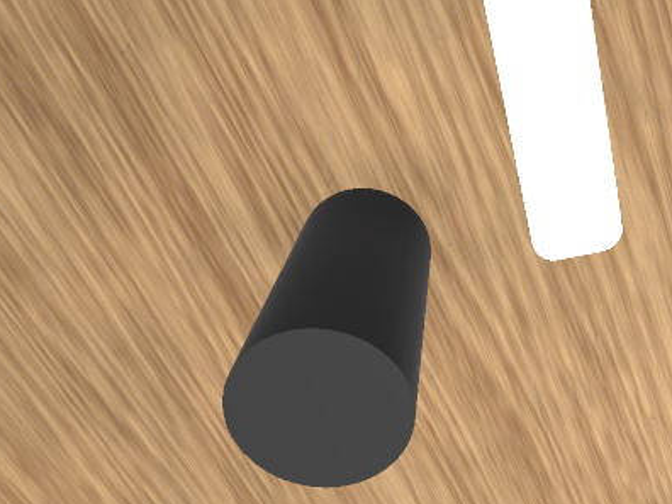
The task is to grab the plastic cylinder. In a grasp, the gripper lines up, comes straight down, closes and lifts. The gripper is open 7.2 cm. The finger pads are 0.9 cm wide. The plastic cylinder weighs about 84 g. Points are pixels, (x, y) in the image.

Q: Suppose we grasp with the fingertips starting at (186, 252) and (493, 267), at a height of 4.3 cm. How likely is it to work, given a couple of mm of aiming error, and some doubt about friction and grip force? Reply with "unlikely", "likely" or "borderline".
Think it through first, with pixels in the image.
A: Way in: clear.
The fingers overlap it by 4.0 cm from their tips.
Width at the pads: 3.3 cm
Once gripped, the pads press on it about 15° from head-on.
Weight: about 84 g
Center of mass: (347, 315), 1.6 cm horizontally from the middle of where it's gripped
The pads can hold that.
Answer: likely
